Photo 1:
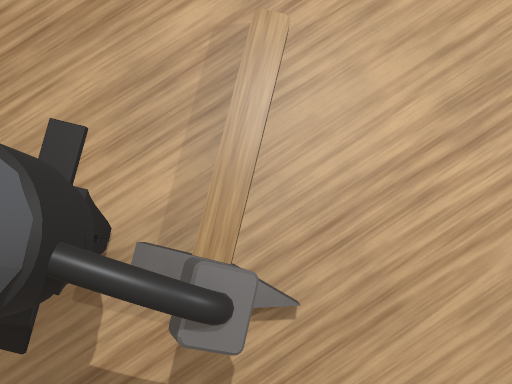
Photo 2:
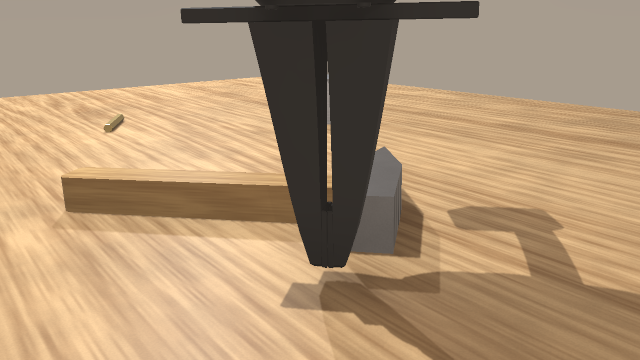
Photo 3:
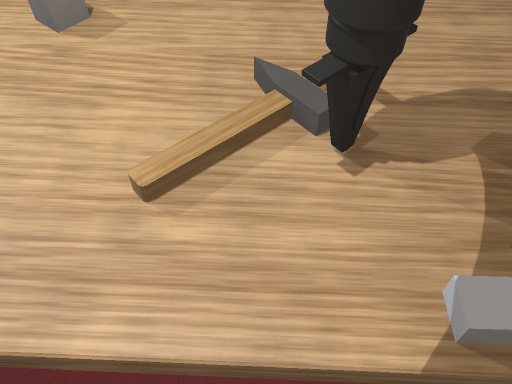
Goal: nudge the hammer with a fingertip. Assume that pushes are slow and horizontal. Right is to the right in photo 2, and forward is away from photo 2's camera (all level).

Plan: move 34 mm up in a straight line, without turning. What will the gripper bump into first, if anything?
Nothing
